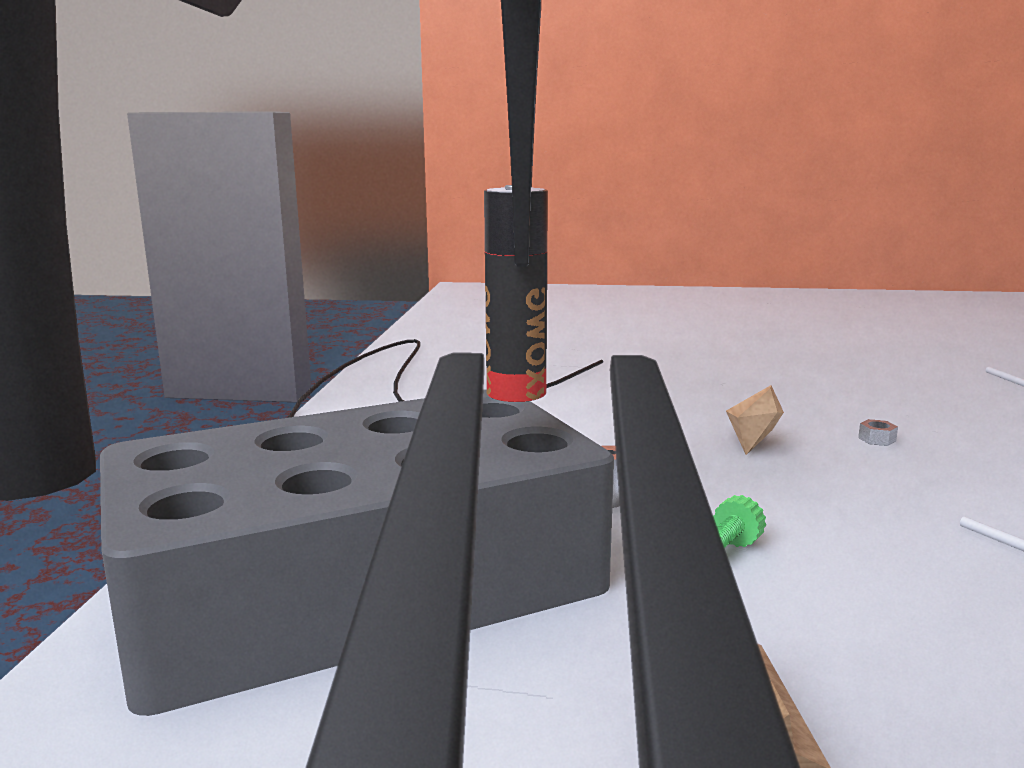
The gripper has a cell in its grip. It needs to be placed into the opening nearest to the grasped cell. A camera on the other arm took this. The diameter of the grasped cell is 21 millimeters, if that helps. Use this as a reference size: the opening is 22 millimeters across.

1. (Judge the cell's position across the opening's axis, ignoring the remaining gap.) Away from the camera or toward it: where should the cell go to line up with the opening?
Away from it
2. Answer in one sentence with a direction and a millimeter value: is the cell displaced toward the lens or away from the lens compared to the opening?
It is displaced 2.9 mm toward the lens.
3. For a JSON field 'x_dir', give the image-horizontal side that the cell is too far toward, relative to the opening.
left
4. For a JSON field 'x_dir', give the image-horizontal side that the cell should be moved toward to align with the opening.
right
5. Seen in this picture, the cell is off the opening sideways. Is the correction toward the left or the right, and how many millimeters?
Toward the right, 7.4 mm
